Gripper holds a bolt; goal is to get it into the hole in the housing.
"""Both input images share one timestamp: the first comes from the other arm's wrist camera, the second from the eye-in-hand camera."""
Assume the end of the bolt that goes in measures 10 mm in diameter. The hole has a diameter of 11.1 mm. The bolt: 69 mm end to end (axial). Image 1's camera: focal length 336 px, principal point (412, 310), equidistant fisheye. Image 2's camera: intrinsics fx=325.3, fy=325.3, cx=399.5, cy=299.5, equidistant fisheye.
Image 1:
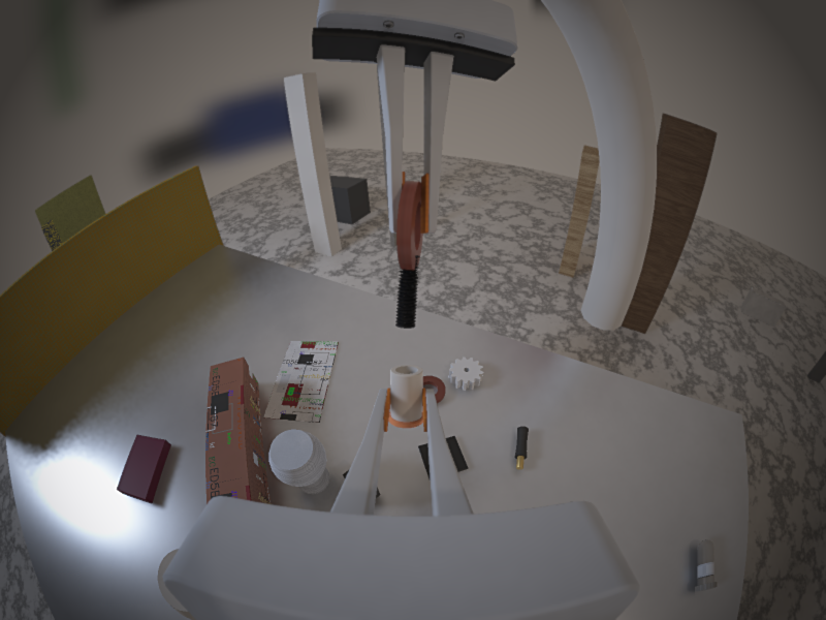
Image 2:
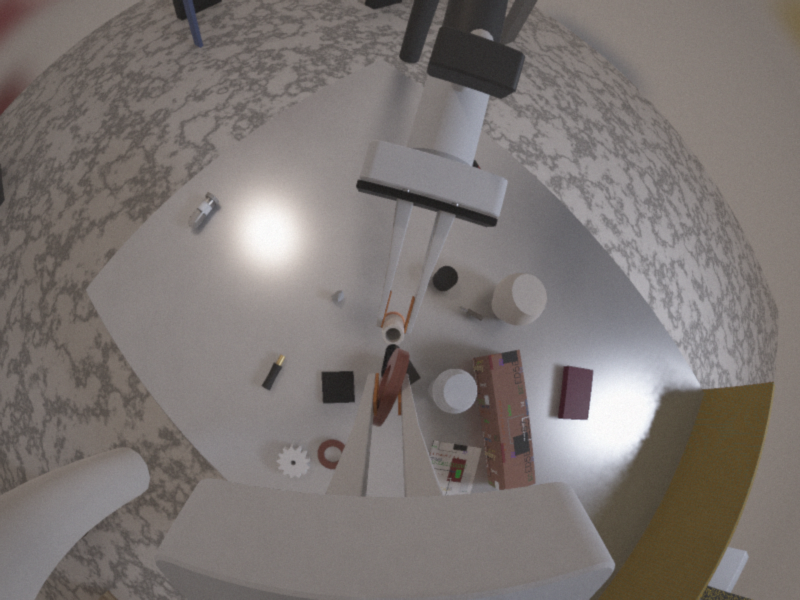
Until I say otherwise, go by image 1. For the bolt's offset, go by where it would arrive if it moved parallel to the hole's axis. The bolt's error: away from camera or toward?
Away from the camera.
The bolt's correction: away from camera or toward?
Toward the camera.
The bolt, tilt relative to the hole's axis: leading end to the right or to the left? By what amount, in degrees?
left, 3°
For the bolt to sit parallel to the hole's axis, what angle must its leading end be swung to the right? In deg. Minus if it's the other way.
3
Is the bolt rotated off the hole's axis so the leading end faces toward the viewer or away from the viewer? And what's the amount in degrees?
toward, 1°
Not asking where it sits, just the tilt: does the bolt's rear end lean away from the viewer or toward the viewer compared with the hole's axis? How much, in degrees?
away, 1°
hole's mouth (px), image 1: (406, 369)
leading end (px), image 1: (405, 326)
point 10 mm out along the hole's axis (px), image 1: (406, 350)
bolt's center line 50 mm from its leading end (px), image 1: (412, 221)
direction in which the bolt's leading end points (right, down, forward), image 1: [-0.07, 0.98, 0.17]
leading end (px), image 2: (393, 350)
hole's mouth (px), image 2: (393, 335)
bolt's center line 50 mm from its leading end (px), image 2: (387, 389)
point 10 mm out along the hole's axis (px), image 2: (392, 340)
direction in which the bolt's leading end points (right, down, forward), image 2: [0.04, -0.25, 0.97]
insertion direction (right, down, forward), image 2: [-0.02, -0.25, 0.97]
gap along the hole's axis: 21.3 mm
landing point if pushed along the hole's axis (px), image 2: (393, 338)
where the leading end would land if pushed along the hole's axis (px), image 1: (405, 368)
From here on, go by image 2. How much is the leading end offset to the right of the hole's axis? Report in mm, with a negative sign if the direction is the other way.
0.2
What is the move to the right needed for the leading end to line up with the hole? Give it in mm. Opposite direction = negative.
-0.2
